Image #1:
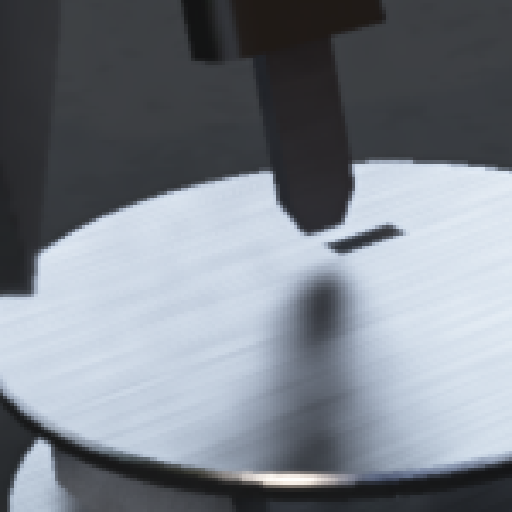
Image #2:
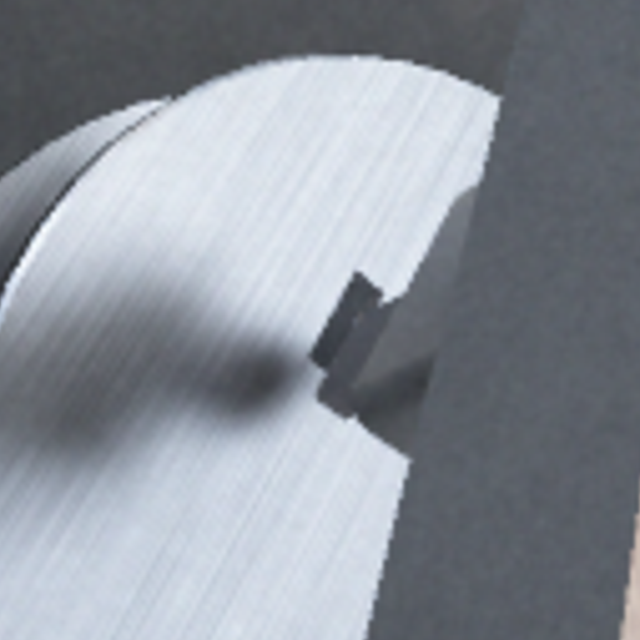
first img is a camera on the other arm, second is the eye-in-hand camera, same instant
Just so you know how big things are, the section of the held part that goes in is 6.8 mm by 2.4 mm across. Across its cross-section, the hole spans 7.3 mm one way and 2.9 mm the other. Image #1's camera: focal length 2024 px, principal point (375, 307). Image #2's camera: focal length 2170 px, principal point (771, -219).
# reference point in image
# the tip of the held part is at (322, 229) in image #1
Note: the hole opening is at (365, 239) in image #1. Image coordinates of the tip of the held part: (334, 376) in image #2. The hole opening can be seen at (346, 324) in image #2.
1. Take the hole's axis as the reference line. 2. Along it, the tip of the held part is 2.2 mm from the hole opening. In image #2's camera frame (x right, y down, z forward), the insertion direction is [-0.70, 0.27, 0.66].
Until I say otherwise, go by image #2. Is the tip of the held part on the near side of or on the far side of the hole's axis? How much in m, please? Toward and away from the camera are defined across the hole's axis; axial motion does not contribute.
0.003 m to the near side
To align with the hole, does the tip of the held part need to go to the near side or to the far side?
Far side
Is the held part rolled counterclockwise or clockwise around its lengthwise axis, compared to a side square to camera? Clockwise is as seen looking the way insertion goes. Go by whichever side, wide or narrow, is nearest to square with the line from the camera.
Counterclockwise
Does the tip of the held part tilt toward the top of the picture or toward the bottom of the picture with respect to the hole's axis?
Down
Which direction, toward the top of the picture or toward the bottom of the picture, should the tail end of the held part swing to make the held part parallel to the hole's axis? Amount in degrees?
7.7 degrees down
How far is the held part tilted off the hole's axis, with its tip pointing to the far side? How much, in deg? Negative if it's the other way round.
+8.2
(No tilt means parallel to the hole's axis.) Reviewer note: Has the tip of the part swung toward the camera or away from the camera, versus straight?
The tip has swung 8.2° away from the camera.
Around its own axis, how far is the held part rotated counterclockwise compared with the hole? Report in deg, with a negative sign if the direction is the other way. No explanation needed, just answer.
0.0
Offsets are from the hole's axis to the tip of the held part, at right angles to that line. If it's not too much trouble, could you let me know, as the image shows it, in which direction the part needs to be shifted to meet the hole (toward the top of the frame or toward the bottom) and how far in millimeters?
Toward the top of the frame, 3 mm
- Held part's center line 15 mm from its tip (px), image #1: (294, 62)
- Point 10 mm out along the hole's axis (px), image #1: (359, 134)
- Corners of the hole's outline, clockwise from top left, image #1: (322, 245), (388, 223), (407, 233), (341, 255)
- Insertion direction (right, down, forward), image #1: [0.05, 0.90, 0.43]
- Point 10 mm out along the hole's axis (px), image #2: (432, 308)
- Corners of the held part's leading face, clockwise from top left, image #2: (339, 348), (354, 359), (329, 404), (314, 394)
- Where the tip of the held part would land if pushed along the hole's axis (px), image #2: (316, 379)
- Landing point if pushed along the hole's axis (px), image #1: (324, 252)
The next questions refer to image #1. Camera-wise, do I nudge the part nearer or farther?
farther
